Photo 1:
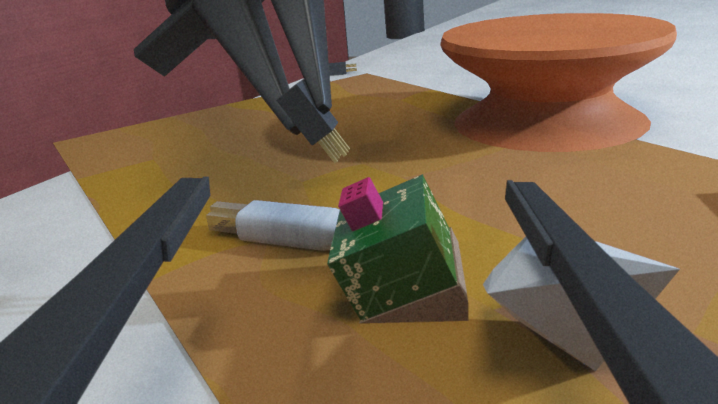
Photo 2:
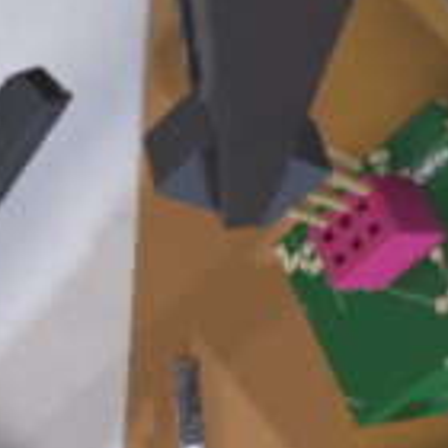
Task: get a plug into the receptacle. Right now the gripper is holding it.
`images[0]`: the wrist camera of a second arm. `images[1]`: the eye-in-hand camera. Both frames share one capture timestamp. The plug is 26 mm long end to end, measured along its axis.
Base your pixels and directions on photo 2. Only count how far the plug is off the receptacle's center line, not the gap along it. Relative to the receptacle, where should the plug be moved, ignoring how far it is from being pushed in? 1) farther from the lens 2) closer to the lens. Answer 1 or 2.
1
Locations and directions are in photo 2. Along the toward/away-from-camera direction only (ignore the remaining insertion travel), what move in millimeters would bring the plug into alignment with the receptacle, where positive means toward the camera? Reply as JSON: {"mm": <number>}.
{"mm": -6.4}
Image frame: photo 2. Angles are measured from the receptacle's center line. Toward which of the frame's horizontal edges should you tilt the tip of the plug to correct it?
Toward the top edge
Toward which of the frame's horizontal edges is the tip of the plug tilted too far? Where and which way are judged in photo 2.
Toward the bottom edge
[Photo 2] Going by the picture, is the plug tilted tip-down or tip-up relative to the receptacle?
tip-down
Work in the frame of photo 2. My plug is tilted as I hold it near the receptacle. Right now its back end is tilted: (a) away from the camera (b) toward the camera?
a
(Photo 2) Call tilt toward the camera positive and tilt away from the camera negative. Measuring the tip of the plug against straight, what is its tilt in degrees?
+2°
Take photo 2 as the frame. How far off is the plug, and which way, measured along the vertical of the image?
4.7 mm toward the top
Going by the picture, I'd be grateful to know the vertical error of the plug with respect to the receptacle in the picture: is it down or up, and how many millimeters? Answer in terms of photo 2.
Up, 4.7 mm
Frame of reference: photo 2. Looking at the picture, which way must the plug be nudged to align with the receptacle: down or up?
Down
